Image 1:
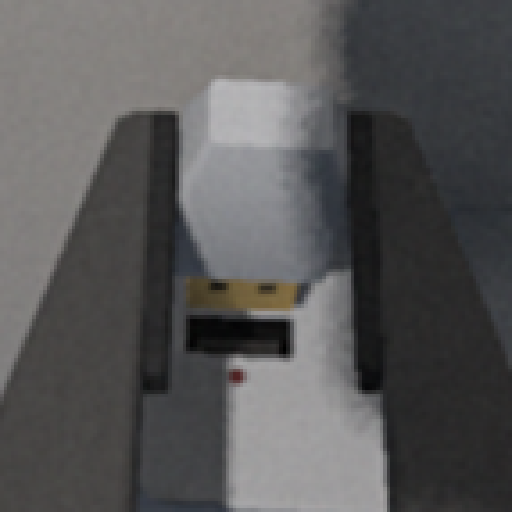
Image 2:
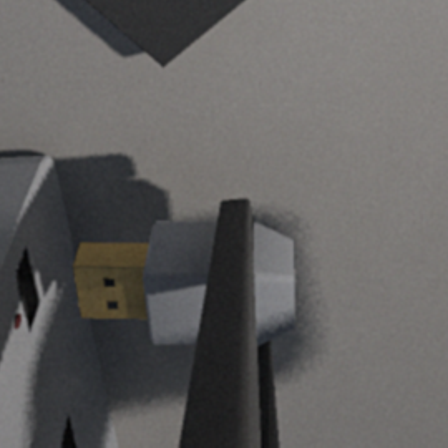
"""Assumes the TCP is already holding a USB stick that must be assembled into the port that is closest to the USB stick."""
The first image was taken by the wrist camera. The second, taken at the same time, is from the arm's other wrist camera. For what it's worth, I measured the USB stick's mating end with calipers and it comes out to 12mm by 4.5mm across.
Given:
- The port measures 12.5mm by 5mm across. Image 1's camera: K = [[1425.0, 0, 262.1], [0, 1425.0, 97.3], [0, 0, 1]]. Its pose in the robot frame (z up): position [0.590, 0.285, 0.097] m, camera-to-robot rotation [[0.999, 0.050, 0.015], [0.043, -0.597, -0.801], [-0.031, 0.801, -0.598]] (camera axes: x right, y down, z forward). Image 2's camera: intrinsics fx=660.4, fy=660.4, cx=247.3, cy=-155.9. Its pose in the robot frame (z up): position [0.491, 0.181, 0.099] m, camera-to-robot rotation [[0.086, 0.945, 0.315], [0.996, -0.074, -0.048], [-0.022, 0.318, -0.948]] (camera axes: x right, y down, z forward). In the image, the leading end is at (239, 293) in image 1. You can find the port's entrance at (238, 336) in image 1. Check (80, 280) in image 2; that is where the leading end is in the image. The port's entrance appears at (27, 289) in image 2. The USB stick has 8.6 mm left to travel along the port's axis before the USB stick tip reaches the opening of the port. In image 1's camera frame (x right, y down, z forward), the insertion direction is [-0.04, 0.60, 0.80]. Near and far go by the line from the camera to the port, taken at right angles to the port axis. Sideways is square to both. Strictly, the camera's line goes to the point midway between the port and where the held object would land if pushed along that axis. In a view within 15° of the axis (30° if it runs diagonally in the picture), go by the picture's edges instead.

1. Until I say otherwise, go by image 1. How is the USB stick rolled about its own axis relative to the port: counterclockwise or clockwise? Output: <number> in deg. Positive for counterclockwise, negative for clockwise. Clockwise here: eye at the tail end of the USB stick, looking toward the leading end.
+2
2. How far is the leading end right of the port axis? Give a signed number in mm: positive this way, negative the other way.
-0.3
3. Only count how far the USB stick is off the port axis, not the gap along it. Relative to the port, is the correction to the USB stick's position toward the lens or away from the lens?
Toward the lens
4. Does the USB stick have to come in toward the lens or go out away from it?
in
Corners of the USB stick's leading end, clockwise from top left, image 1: (186, 272), (291, 278), (292, 313), (185, 308)
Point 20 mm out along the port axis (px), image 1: (244, 248)
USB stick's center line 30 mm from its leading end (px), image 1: (265, 146)
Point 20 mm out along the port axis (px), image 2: (147, 283)
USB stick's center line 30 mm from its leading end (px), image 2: (260, 282)
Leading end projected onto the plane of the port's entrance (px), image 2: (29, 282)
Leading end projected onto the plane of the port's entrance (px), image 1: (236, 328)
